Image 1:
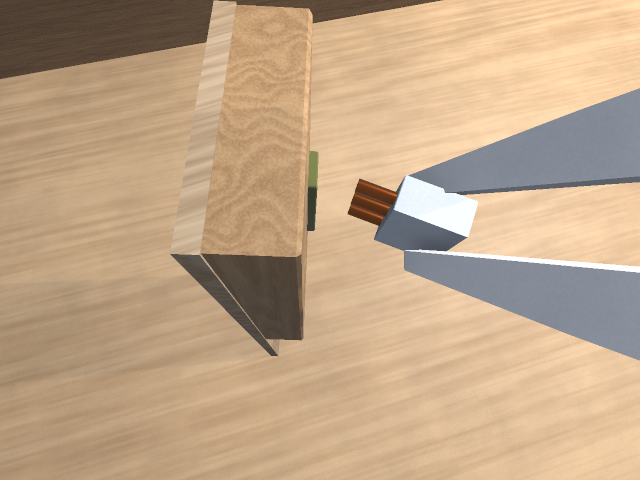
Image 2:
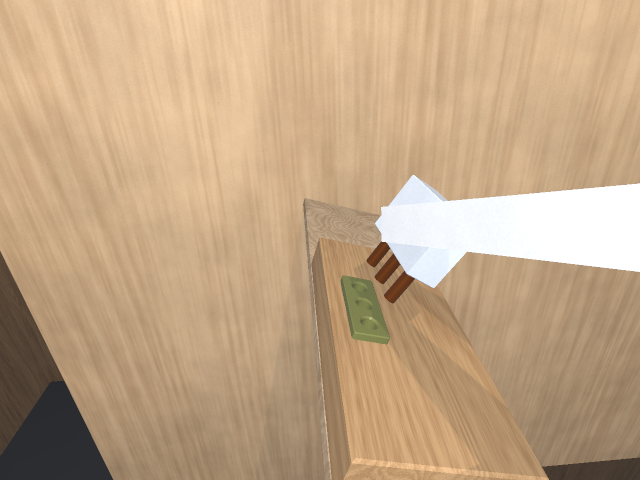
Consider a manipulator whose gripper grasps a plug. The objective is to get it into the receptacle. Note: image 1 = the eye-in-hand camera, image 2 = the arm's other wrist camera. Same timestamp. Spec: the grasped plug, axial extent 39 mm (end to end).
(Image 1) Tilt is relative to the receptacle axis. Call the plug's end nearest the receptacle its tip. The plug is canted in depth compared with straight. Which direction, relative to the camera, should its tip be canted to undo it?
Toward the camera
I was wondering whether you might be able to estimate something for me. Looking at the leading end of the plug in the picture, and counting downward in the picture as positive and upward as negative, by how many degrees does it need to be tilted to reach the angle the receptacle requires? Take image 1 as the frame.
+18°
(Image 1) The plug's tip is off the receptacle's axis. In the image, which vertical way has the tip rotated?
Up
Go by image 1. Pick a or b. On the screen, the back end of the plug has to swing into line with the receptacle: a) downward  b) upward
b
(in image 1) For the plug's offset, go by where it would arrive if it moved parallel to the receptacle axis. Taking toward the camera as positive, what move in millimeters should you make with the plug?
-2 mm
